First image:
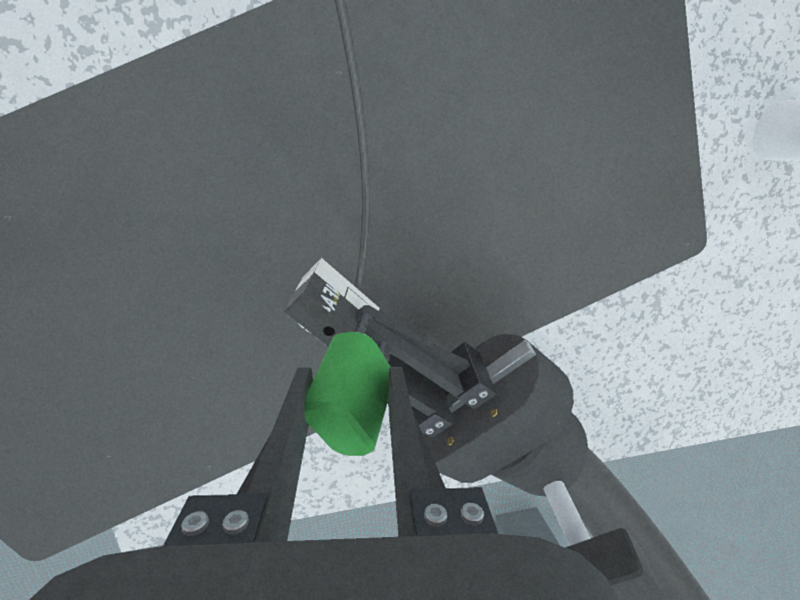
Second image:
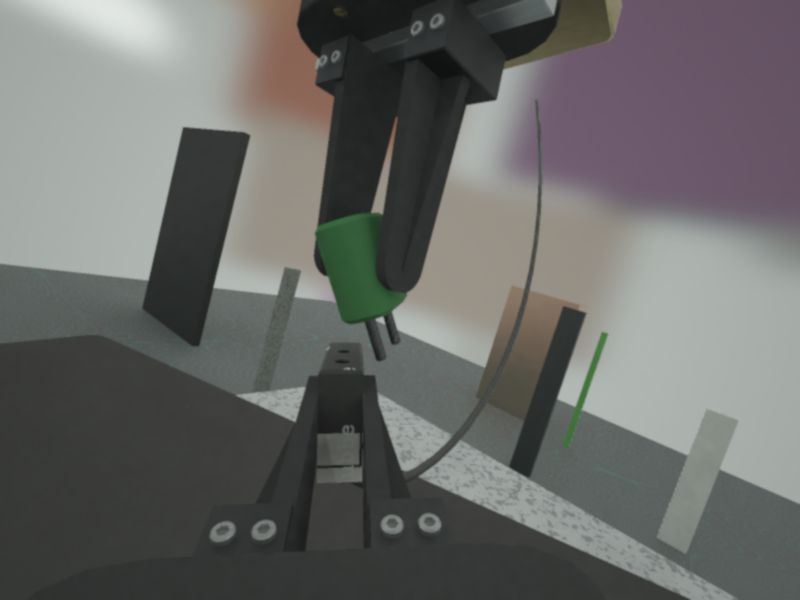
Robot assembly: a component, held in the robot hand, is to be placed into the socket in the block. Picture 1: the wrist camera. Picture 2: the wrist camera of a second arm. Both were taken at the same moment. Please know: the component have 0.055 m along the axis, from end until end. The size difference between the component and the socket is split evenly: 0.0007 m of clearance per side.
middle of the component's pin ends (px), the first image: (375, 329)
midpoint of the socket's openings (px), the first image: (343, 343)
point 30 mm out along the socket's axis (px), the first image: (332, 383)
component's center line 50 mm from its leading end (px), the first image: (340, 423)
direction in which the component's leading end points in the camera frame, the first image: [0.22, -0.66, 0.72]
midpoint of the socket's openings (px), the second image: (343, 356)
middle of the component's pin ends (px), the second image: (389, 351)
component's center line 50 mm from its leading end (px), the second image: (353, 231)
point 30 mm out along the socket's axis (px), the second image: (344, 283)
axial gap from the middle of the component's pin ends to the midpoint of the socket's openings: 3.0 mm
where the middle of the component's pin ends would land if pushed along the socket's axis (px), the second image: (389, 358)
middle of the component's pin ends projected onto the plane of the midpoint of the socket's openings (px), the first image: (375, 326)
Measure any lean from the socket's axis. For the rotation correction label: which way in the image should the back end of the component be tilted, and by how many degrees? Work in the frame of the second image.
Right, 18°
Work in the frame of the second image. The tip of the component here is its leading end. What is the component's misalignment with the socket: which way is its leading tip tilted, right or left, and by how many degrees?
Right, 18 degrees
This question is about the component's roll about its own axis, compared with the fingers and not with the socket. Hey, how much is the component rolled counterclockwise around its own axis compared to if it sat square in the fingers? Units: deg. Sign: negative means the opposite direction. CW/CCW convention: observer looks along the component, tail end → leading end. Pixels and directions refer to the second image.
27
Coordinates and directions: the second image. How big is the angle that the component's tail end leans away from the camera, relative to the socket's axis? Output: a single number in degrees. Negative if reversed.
-3
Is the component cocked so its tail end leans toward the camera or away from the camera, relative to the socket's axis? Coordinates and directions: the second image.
toward
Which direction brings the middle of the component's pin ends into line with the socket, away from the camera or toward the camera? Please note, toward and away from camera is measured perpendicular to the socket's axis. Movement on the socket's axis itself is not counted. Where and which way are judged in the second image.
away
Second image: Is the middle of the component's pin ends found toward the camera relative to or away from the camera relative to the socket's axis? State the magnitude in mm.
toward, 3.5 mm
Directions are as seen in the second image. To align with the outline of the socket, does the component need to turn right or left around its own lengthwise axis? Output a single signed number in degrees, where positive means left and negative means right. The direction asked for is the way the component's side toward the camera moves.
-24
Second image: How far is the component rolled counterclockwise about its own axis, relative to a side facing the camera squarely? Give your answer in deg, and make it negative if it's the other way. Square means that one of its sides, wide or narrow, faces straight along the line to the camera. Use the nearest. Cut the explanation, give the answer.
-23
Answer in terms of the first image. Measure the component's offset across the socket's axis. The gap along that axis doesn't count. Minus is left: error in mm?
13.2 mm
